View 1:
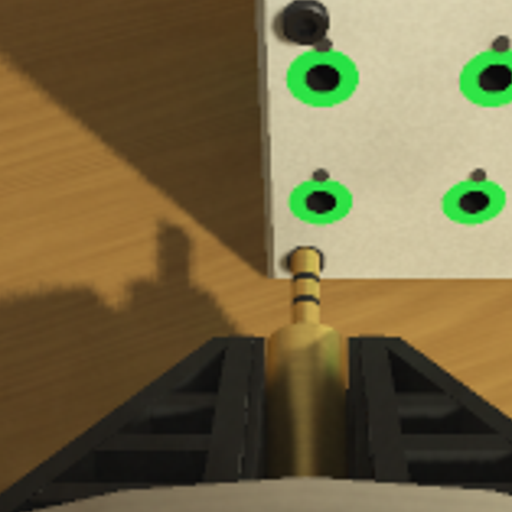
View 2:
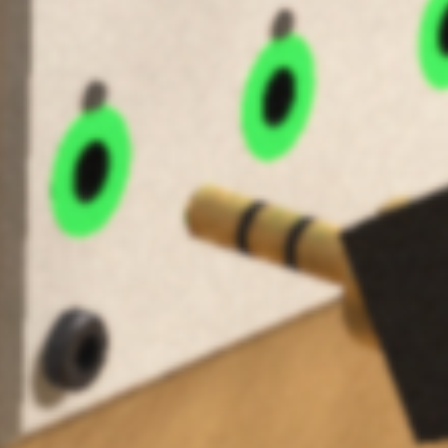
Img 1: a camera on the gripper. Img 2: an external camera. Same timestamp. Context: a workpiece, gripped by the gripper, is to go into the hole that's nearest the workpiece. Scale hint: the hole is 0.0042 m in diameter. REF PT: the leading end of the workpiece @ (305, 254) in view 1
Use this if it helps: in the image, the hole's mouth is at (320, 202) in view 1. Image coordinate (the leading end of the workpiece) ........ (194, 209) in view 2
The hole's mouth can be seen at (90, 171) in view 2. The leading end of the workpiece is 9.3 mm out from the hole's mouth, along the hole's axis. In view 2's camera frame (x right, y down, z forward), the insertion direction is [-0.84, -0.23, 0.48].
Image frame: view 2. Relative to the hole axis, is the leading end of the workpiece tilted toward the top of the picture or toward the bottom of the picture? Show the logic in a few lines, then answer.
Leading end at (194, 209)
10 mm back along its center line: (330, 253)
If it were straight, that would be at (330, 244)
The difference has a component of 8.5 px toward the bottom of the picture
At about 16.66 px/mm, that's 8.5 / 16.66 = 0.5 mm
Its rear end leans asin(0.5 / 10) = 3° that way, so its leading end points toward the top of the picture
Answer: up

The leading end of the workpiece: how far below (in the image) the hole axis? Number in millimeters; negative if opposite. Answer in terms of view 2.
0.6

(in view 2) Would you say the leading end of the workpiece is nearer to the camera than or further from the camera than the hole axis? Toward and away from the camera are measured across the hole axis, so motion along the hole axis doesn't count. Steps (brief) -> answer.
View 2: leading end at (194, 209), hole at (90, 171)
View 1: leading end at (305, 254), hole at (320, 202)
Let g be the gap along the axis, d the offset away from view 2's camera, and s the offset downward in view 2
s ≈ 0.6 mm
In view 2 it looks 6.7 mm out along the axis: 0.83 g + 0.56 d = 6.7
In view 1 it looks -2.0 mm across the axis (right is positive): 0.92 d - 0.39 s = -2.0
Solving: g = 9.4 mm, d = -1.9 mm
Answer: nearer
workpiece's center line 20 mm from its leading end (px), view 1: (306, 387)
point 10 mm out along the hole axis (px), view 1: (321, 258)
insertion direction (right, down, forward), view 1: [0.00, -0.83, 0.55]
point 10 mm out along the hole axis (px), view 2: (223, 205)
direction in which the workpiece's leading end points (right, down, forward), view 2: [-0.84, -0.28, 0.46]
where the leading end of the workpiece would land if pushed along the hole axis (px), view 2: (70, 177)
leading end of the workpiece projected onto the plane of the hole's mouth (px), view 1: (305, 201)
